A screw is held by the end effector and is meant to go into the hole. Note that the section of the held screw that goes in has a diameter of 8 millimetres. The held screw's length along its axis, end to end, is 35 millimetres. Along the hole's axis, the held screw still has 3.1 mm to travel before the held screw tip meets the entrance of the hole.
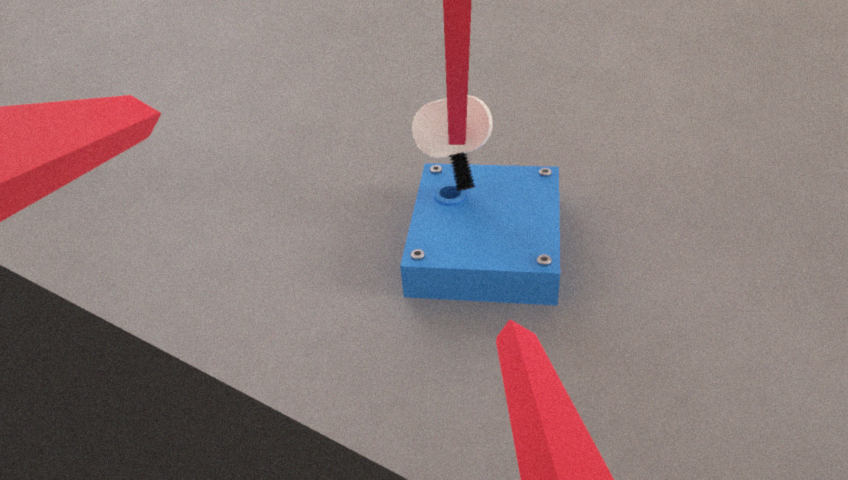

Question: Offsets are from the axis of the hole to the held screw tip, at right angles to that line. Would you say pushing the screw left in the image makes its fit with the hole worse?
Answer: No

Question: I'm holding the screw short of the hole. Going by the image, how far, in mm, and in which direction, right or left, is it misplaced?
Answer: 6.1 mm, right

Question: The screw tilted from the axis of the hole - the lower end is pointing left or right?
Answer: right

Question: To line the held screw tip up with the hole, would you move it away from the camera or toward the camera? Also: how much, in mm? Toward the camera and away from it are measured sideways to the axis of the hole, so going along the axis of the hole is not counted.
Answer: away, 2.4 mm

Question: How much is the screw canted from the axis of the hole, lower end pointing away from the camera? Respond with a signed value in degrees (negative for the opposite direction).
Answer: -30

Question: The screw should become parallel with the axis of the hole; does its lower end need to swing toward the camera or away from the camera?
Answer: away

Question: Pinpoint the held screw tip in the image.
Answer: (465,188)

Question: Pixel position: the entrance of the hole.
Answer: (450,192)

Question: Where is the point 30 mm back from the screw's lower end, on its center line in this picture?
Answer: (448,111)

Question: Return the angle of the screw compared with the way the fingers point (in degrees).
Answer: 43 degrees

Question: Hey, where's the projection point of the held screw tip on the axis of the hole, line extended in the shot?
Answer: (449,185)

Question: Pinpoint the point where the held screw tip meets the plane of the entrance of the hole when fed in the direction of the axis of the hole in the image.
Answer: (466,195)

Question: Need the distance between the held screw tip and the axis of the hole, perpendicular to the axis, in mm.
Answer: 6.6 mm
